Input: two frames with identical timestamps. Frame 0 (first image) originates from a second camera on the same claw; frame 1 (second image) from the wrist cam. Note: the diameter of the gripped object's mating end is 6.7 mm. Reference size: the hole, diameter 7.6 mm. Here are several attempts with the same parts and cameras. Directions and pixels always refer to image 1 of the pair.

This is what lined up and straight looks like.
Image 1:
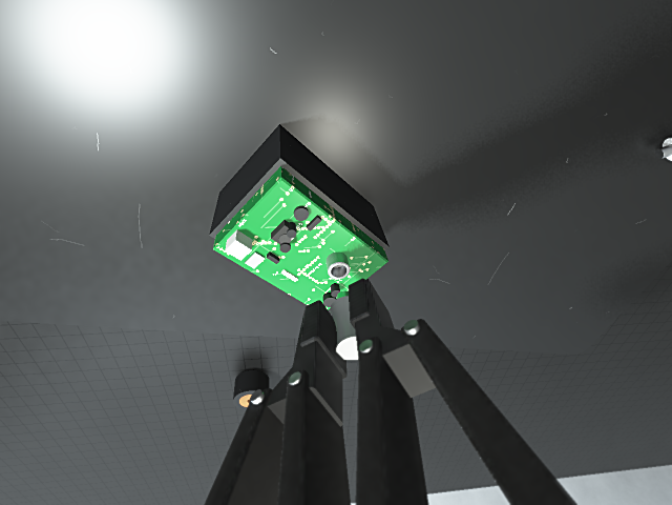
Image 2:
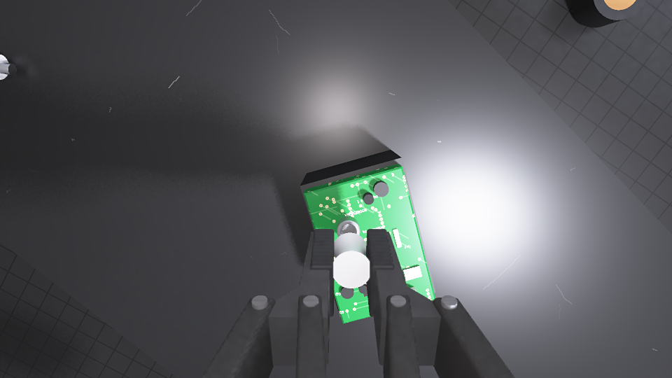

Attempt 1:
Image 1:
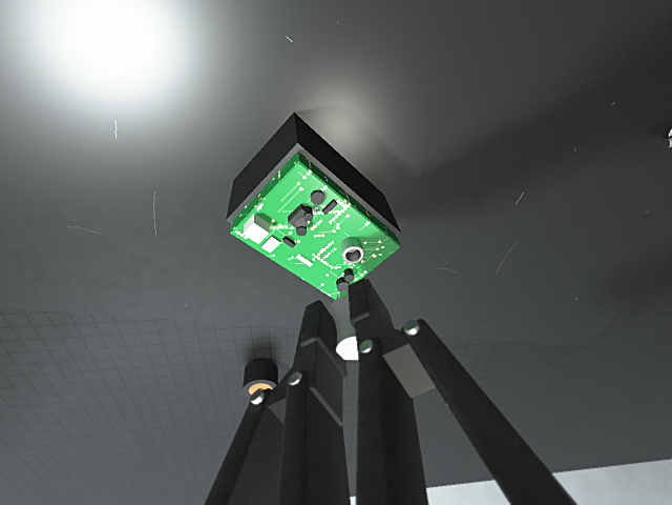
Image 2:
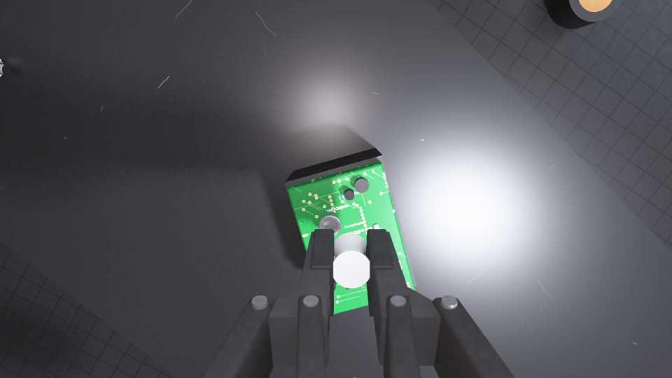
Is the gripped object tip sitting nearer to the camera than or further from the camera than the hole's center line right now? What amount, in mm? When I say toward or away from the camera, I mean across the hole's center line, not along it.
further, 2.2 mm
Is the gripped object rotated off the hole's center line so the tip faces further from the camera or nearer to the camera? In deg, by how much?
0.0°
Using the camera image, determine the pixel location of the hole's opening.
(353, 255)
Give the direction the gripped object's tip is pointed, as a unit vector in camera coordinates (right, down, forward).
[-0.12, -0.61, 0.78]

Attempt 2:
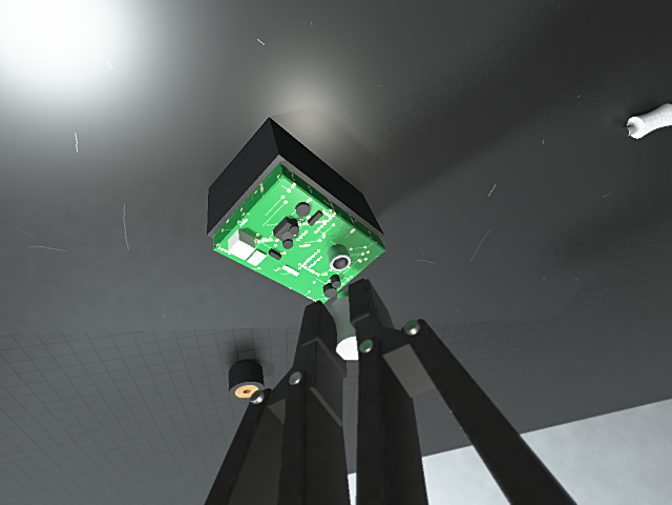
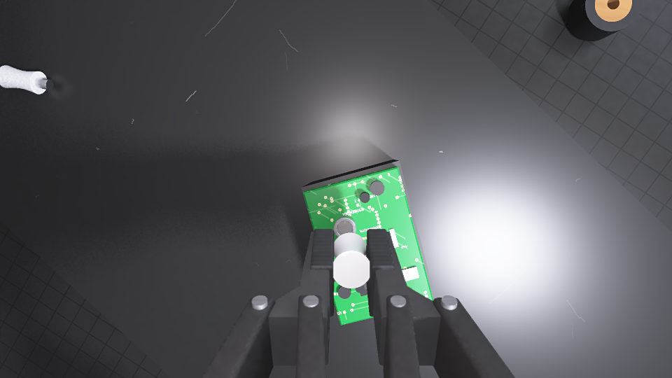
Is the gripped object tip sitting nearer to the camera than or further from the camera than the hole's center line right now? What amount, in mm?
nearer, 1.3 mm
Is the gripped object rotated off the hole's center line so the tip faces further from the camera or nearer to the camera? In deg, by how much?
further, 4.7°
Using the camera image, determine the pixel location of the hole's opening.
(340, 263)
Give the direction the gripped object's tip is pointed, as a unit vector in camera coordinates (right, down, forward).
[-0.12, -0.61, 0.78]
